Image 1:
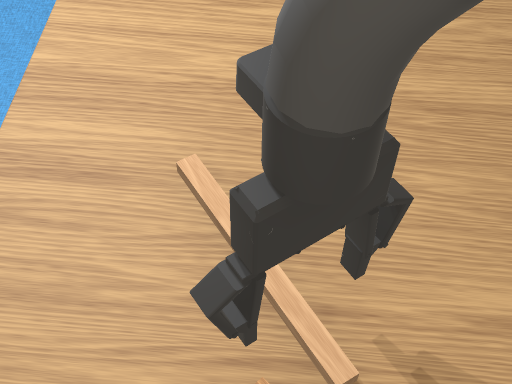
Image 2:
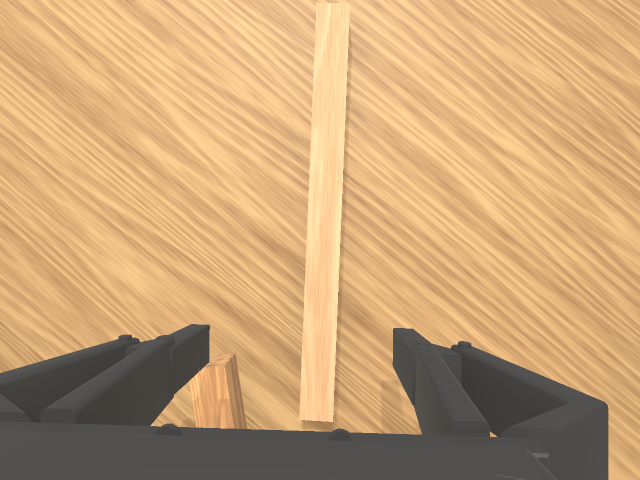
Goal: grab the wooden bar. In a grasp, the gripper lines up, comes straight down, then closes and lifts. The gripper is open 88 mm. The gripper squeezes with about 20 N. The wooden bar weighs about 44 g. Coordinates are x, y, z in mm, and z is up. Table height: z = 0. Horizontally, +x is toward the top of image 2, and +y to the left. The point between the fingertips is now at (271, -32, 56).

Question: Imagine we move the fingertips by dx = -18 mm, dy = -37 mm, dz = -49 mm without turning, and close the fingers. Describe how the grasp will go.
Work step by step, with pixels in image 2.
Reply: Open fingertips: (297, 350) and (439, 353)
Their height above the table: 7 mm
Way in: clear.
The fingers overlap it by 7 mm from their tips.
Width at the pads: 21 mm
Once gripped, the pads press on it head-on.
Weight: about 44 g
Center of mass: (325, 211), 87 mm horizontally from the middle of where it's gripped
The pads can hold that.
Answer: It's held firmly, and lifts cleanly.

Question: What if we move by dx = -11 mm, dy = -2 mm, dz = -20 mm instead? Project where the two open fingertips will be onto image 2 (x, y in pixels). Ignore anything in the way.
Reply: (227, 352) and (390, 356)

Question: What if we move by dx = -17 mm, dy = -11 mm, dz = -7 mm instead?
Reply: (236, 374) and (412, 379)
